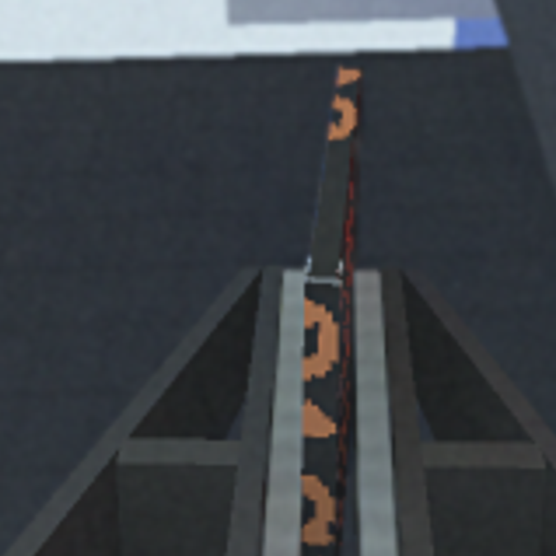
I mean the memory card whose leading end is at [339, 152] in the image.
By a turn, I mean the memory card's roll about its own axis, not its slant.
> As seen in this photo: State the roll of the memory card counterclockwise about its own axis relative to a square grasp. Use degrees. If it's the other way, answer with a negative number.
-4.8

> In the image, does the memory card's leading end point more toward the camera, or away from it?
toward
